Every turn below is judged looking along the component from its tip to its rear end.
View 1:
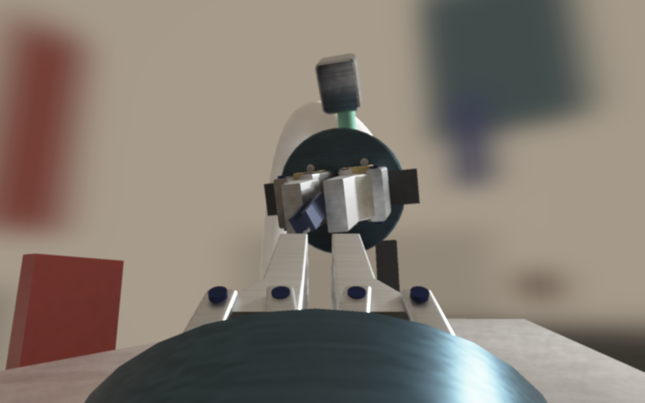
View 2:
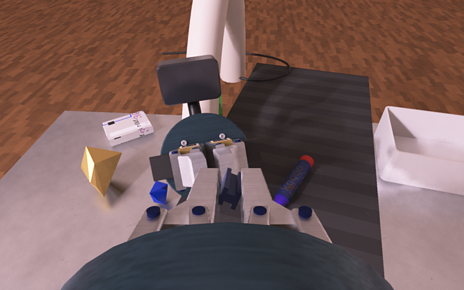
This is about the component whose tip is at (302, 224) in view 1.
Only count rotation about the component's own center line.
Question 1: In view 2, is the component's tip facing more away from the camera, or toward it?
Away
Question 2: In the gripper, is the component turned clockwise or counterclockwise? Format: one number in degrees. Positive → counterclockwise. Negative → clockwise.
21
